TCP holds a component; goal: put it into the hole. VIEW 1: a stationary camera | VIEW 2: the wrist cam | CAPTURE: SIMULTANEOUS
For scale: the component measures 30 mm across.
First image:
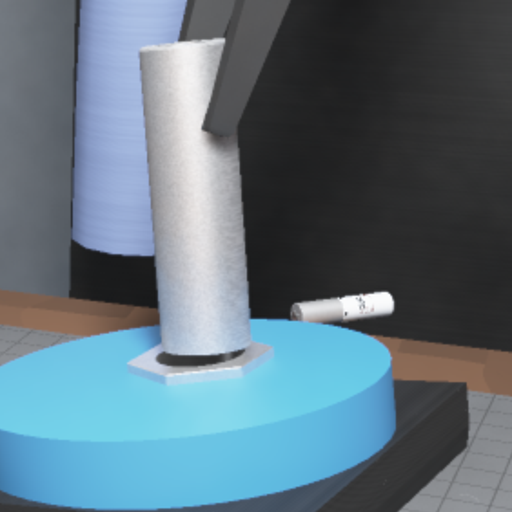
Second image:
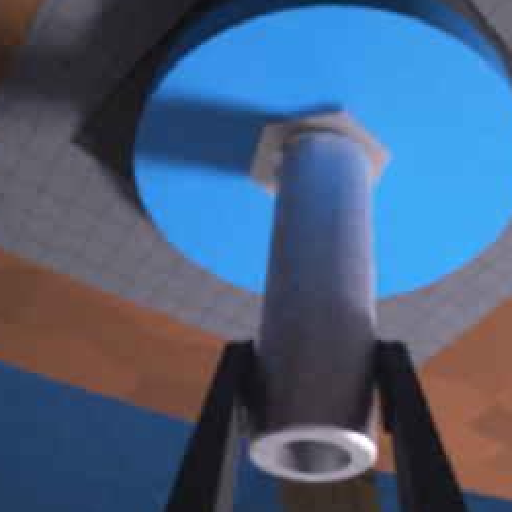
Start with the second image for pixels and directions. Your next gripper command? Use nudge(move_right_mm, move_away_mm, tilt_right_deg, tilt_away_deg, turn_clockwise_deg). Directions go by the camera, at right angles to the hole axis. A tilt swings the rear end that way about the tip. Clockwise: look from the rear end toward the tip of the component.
nudge(-2.3, 2.0, 2, 3, 0)

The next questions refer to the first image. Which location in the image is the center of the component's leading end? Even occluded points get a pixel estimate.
[206, 345]

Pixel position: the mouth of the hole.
[199, 354]

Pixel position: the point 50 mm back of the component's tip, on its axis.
[195, 200]

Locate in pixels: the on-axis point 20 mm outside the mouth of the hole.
[193, 297]

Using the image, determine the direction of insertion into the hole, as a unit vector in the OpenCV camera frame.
[0.15, 0.96, 0.24]

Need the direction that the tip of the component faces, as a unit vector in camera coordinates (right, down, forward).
[0.11, 0.97, 0.20]

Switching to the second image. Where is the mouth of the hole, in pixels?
[318, 167]

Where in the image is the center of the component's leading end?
[325, 169]

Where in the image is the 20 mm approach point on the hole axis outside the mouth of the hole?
[318, 209]

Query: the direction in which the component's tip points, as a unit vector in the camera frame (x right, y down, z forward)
[0.04, -0.79, 0.62]

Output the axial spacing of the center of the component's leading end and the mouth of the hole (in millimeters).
3.2 mm

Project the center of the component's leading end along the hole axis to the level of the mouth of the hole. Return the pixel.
[324, 162]

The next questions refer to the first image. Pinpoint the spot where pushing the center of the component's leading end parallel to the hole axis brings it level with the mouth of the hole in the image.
[207, 354]

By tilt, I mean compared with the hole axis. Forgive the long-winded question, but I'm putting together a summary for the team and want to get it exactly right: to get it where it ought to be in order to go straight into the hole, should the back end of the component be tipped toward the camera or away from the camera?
Toward

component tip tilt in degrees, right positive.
-2

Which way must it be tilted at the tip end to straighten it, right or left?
right
